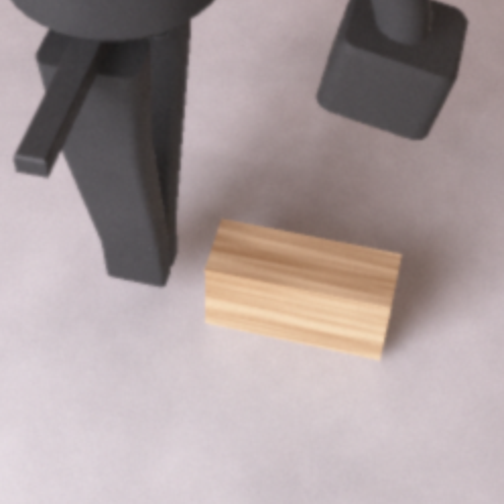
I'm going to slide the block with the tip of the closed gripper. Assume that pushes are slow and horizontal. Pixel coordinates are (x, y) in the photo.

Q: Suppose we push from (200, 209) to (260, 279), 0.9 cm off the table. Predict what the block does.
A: It slides, and turns counterclockwise by about 30° (seen from above).
